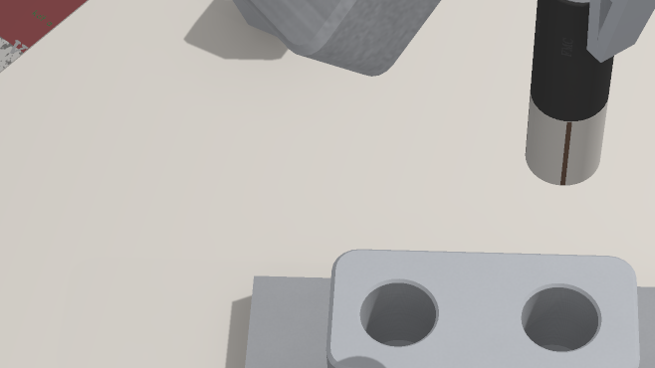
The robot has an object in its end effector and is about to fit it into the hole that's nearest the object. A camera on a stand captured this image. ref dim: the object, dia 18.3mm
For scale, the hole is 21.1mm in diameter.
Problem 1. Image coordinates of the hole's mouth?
(559, 317)

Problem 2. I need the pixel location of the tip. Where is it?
(562, 156)

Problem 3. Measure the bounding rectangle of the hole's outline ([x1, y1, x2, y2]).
[521, 285, 598, 349]

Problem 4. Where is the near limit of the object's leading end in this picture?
(559, 186)

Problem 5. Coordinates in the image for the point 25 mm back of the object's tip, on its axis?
(569, 91)

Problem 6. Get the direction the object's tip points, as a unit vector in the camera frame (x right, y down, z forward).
[0.06, 0.57, 0.82]

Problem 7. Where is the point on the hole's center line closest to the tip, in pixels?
(577, 164)

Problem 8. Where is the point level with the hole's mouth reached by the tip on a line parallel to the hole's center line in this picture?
(546, 310)

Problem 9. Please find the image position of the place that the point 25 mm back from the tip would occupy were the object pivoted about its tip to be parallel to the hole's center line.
(569, 91)

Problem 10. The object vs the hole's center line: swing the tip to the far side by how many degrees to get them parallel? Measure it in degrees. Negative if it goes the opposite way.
0

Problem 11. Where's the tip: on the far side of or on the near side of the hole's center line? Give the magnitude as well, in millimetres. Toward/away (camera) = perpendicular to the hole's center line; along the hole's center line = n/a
far side, 1.9 mm

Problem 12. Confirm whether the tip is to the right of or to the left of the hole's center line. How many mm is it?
left, 3.9 mm

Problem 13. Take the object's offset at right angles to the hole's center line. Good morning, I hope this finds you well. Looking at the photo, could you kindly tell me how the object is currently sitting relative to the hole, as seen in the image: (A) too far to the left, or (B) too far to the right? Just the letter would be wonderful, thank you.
A
